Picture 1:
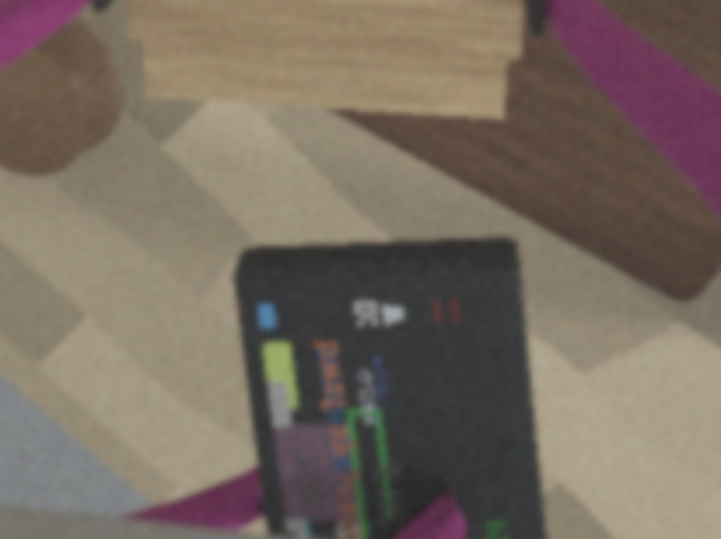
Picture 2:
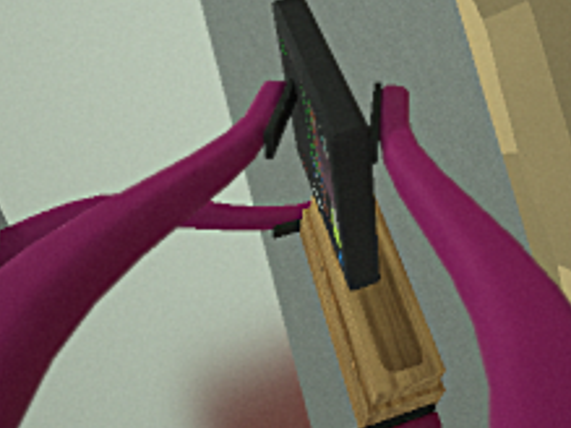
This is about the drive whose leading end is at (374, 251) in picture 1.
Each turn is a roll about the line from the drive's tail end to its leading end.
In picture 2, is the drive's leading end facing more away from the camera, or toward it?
Away
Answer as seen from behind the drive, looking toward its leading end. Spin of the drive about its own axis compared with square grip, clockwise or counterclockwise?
Counterclockwise
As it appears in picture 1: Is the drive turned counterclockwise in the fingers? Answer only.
No
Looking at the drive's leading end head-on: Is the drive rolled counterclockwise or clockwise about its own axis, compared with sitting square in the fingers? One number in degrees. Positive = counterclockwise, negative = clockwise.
-24
